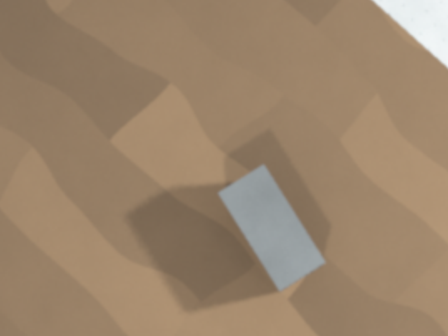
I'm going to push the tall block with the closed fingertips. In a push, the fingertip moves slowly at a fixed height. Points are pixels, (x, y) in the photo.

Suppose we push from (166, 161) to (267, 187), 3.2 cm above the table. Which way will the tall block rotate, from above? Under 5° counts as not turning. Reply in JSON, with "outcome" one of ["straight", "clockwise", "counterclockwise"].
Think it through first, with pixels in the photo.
In the photo, it goes mostly right.
The center of mass is at (272, 231).
The push's line passes above the center of mass.
Pushing right, above the center of mass, turns it clockwise.
Answer: {"outcome": "clockwise"}
